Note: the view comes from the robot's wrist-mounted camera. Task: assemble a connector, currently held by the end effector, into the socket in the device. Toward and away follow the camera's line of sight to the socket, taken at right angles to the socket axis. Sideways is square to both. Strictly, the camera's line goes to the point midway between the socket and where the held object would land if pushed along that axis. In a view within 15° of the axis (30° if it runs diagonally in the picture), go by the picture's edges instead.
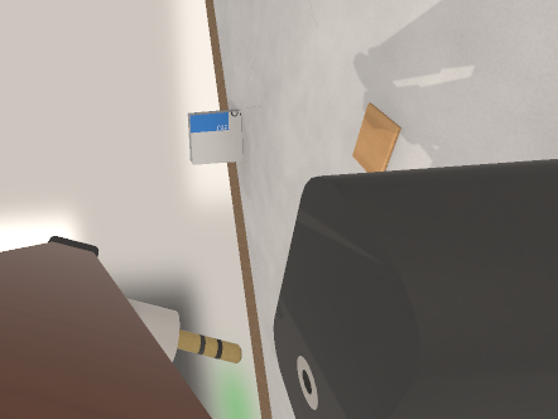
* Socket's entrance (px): (307, 381)
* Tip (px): (239, 354)
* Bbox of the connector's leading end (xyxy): [236, 347, 241, 361]
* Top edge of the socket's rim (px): (303, 369)
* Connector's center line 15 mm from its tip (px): (167, 336)
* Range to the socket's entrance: 9.0 cm
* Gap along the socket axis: 11 mm
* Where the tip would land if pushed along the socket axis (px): (297, 352)
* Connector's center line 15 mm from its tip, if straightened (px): (164, 357)
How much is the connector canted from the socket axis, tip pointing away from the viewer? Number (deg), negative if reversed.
14
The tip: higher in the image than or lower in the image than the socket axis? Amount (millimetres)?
Higher, 5 mm
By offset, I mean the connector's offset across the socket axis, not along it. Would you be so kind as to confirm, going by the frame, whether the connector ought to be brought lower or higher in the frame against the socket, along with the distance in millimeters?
Lower, 5 mm
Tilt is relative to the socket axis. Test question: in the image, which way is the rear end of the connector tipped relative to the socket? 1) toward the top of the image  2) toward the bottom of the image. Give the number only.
1
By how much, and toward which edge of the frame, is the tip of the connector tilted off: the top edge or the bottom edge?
14° toward the bottom edge
